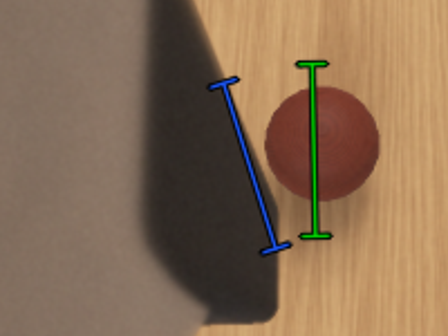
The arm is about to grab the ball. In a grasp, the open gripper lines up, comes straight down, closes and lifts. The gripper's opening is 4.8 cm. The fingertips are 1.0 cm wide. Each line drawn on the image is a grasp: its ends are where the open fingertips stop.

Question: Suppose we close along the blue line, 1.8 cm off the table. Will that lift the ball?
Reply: No.
